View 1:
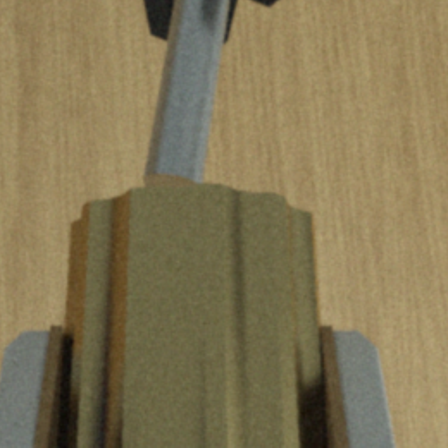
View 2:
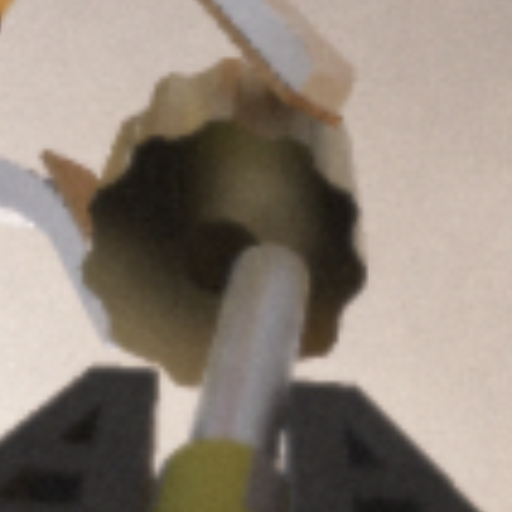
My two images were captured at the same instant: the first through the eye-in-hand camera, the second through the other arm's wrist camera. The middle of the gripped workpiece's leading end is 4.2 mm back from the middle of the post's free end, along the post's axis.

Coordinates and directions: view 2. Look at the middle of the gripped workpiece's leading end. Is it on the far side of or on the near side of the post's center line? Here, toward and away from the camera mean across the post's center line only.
Far side
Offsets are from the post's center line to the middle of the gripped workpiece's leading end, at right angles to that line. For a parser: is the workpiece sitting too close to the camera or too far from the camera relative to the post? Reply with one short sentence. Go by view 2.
It is too far from the camera.
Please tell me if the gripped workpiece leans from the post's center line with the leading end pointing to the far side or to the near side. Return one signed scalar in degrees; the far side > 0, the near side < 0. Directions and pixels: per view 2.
-8
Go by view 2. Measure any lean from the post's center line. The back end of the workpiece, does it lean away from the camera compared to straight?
Yes
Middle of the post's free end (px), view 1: [172, 185]
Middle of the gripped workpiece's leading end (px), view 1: [192, 225]
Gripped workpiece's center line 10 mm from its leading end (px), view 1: [192, 354]
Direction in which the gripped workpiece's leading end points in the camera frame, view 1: [0.00, -0.84, 0.54]
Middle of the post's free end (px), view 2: [269, 280]
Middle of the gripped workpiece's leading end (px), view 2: [222, 258]
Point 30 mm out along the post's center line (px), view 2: [304, 122]
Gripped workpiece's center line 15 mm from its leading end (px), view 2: [230, 198]
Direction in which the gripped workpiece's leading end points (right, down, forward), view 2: [-0.13, 0.22, -0.97]
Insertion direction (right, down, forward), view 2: [-0.20, 0.33, -0.92]
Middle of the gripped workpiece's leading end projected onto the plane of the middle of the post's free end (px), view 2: [215, 284]
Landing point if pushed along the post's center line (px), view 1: [199, 177]
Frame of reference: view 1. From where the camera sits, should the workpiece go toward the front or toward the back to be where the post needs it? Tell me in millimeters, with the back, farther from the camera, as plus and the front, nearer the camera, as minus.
+2.9 mm
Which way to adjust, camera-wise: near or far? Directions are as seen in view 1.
Far.
